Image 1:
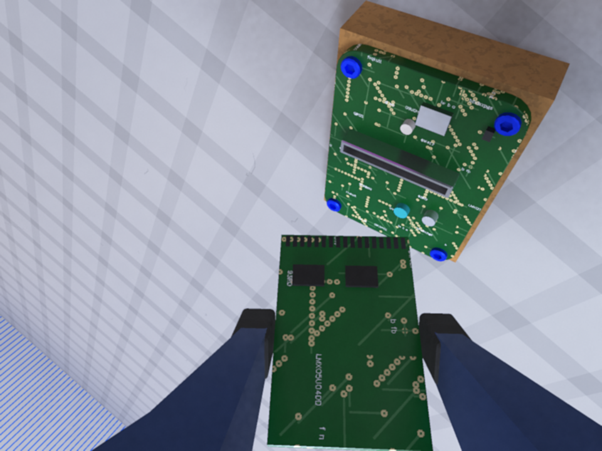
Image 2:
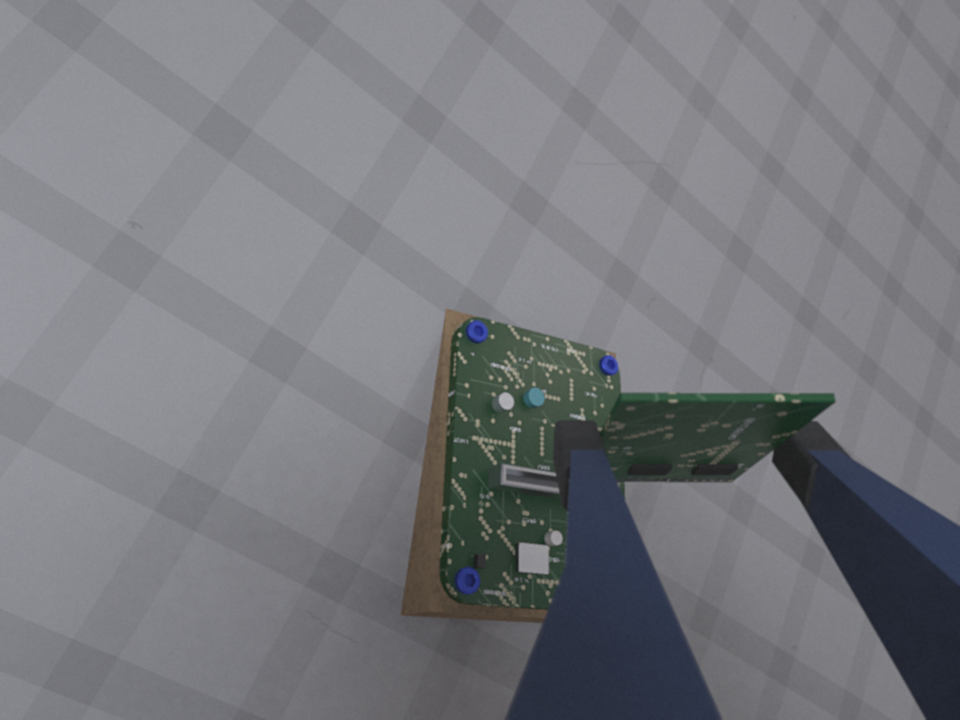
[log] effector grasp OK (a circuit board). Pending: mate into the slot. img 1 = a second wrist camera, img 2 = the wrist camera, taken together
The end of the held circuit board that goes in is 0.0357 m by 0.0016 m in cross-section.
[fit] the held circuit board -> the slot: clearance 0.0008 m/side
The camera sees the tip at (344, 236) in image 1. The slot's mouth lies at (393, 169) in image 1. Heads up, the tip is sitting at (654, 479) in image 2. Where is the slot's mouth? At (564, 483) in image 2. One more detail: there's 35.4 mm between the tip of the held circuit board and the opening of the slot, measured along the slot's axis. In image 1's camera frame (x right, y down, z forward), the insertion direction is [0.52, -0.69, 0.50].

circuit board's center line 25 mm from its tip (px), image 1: (346, 321)
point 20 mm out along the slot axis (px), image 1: (366, 209)
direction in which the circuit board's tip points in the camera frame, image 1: [0.04, -0.84, 0.54]
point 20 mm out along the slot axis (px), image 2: (610, 470)
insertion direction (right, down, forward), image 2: [-0.49, 0.30, 0.82]
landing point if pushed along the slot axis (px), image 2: (564, 500)
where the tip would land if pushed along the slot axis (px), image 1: (395, 159)

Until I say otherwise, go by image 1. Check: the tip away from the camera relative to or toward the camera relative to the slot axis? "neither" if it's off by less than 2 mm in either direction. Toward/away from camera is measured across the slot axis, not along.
toward

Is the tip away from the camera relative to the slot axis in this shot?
no

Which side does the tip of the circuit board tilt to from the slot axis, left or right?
left

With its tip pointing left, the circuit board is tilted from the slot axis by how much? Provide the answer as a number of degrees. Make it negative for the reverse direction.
29.1

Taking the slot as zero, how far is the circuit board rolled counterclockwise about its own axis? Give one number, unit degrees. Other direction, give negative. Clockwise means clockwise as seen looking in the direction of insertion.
1.3
